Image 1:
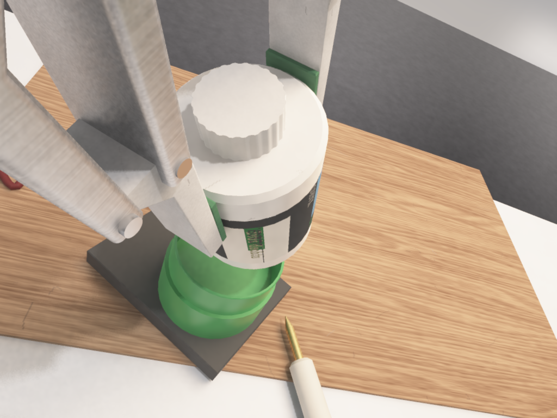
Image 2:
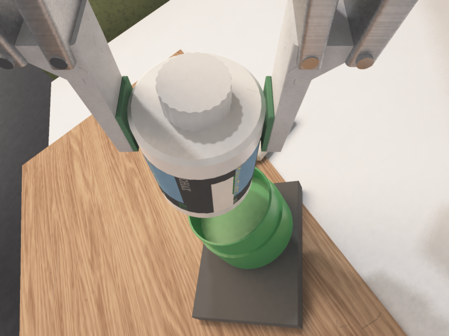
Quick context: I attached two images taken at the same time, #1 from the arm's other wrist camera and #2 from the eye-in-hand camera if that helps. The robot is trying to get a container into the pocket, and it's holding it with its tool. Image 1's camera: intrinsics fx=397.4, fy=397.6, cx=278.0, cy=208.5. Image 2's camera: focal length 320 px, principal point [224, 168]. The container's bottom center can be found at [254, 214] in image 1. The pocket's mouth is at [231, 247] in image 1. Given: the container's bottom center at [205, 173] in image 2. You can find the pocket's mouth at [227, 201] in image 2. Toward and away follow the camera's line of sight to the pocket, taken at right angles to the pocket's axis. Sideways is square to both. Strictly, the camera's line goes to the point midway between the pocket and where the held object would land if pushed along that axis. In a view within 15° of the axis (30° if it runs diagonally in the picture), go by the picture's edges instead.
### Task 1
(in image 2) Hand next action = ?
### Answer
Swing the container's tail end 13.4 degrees to the left and 22.5 degrees further from the camera, pivoting on its bottom. Shift the container 1.8 mm to the left and 2.3 mm nearer to the camera. Then push it straight in.
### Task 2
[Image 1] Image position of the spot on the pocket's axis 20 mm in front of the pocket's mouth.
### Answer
[242, 224]
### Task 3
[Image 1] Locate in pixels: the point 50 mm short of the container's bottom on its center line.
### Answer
[246, 157]
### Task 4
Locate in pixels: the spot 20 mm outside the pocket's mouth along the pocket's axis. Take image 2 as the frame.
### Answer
[214, 187]
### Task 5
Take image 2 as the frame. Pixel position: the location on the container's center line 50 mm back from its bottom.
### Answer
[199, 128]
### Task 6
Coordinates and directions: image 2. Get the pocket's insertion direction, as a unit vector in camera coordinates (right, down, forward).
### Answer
[0.41, 0.51, 0.75]
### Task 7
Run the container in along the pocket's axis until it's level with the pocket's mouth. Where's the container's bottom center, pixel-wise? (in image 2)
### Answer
[227, 197]
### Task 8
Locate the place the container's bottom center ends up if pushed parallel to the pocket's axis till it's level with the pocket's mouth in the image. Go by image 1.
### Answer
[236, 250]
